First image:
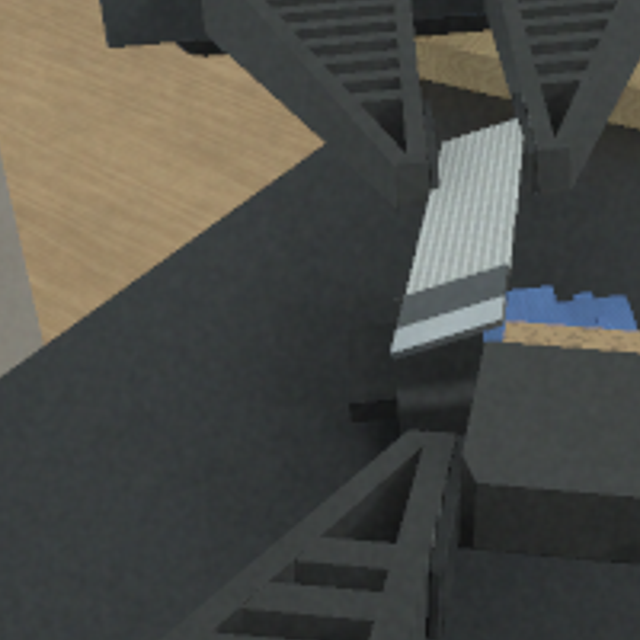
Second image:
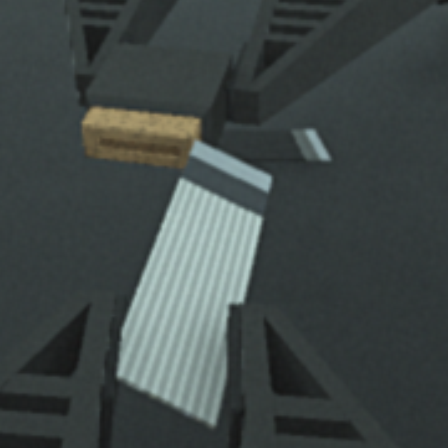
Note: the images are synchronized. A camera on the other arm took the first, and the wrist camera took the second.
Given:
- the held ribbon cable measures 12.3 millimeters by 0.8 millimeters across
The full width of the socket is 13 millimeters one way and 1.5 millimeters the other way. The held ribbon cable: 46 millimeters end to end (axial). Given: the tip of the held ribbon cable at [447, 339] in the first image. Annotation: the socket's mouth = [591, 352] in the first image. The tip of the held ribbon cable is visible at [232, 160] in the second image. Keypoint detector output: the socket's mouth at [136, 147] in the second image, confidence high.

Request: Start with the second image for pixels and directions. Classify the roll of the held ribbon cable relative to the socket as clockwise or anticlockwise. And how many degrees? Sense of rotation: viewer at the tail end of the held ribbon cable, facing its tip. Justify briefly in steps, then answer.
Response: Across its tip, its midline runs from [194, 142] to [270, 179]
Matched to the socket, that would run from [191, 156] to [274, 164]
So it's rolled about 24° clockwise
Answer: 24° clockwise
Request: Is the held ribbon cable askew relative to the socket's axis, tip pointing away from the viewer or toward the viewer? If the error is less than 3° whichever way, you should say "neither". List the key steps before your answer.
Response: If it were straight, the held ribbon cable would be seen about 37° from end-on
It's seen about 33° from end-on
Its tail end leans 37 - 33 = 4° toward the viewer, so its tip points away from the viewer
Answer: away
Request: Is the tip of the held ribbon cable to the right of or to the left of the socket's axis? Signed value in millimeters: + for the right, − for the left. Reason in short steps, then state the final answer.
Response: Tip at [232, 160], socket at [136, 147]
Gap along the axis ≈ 0.2 mm
Pushed straight in, it lands at [232, 159]
Its miss has a component of 93.1 px to the right
Scale that way ≈ 6.74 px/mm
Offset = 93.1 / 6.74 = 13.8 mm
Answer: 13.8
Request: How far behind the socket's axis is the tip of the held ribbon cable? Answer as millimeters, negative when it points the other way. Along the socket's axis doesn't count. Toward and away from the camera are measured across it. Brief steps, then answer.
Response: The second image: tip at [232, 160], socket at [136, 147]
The first image: tip at [447, 339], socket at [591, 352]
Let g be the gap along the axis, d the offset away from the second image's camera, and s the offset to the right in the second image
s ≈ 13.8 mm
In the second image it looks -4.8 mm out along the axis: 0.63 g + 0.78 d - 0.06 s = -4.8
In the first image it looks 0.2 mm out along the axis: 0.54 g - 0.79 d - 0.29 s = 0.2
Solving: g = 0.2 mm, d = -5.2 mm
Answer: -5.2
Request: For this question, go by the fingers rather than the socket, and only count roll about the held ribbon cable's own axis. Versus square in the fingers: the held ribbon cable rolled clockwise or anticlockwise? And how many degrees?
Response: 19° clockwise
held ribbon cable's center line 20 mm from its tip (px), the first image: [466, 233]
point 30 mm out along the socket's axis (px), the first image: [598, 214]
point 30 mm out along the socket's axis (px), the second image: [67, 288]
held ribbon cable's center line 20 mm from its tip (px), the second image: [207, 244]
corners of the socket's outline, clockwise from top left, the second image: [96, 138], [178, 148], [178, 157], [96, 147]
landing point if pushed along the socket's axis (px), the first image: [446, 340]
